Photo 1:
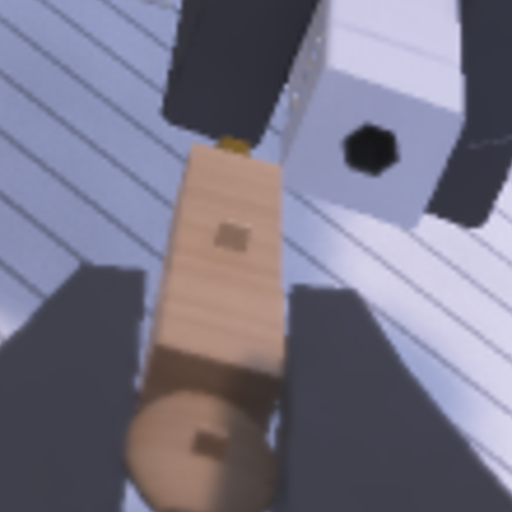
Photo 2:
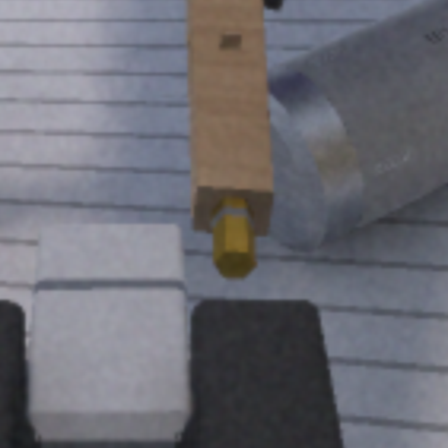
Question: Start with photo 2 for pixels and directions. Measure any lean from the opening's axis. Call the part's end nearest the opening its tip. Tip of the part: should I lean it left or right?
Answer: Right.
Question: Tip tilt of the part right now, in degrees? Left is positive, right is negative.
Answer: +2.0°
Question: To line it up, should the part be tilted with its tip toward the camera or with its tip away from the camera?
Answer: Tilt it 9.6° with its tip toward the camera.
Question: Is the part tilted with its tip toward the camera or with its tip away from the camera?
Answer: It's tilted 9.6° with its tip away from the camera.
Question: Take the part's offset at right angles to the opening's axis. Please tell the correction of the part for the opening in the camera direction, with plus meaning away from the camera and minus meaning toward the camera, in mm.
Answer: -2.3 mm
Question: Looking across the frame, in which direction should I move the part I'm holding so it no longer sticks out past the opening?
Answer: To the left.
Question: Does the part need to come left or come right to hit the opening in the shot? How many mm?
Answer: Left, 9.9 mm
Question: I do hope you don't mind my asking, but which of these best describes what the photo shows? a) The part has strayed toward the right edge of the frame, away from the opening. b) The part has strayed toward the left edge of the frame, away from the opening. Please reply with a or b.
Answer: a
